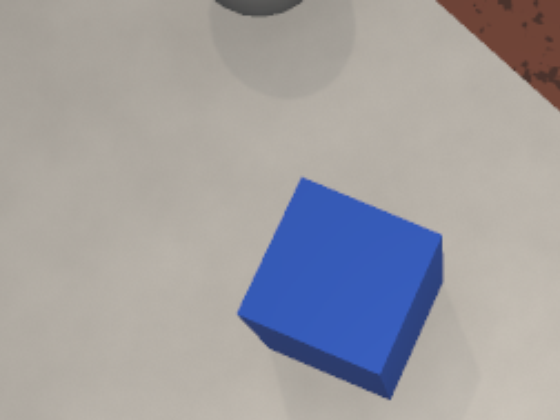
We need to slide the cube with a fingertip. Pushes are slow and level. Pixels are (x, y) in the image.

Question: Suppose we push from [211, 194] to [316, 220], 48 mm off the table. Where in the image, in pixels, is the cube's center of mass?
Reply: [349, 296]

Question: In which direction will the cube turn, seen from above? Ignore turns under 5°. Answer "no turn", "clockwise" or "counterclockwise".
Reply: clockwise
